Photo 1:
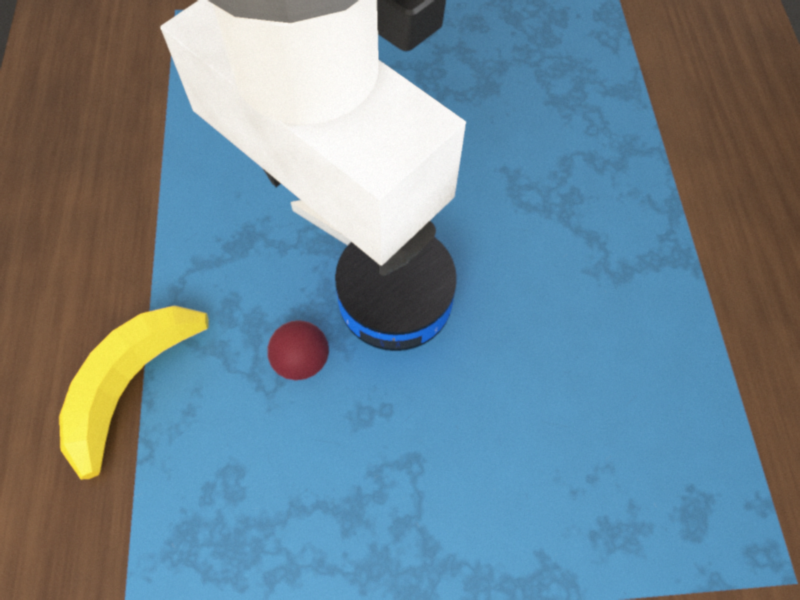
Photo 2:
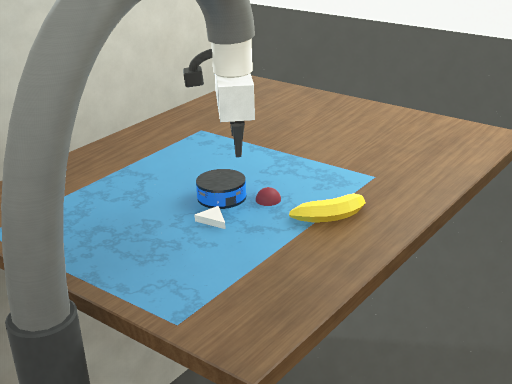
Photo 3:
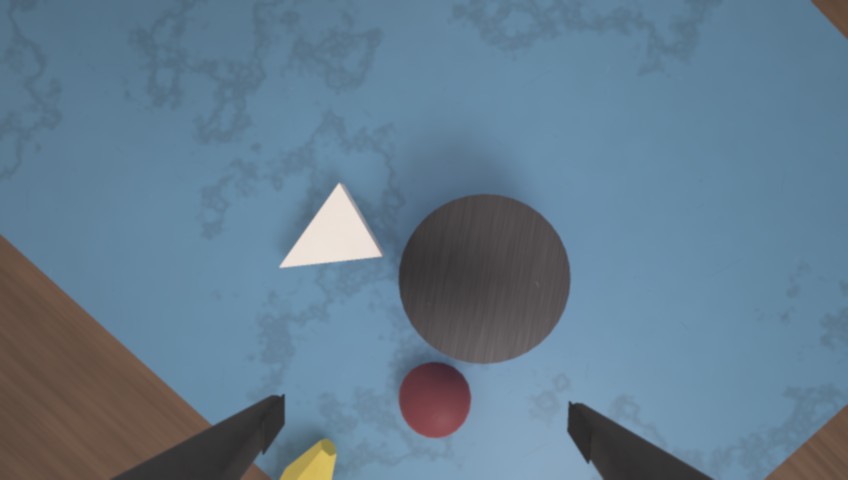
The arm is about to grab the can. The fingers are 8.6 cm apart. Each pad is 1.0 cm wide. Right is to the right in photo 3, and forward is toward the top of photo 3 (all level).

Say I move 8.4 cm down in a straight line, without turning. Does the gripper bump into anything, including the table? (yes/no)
yes
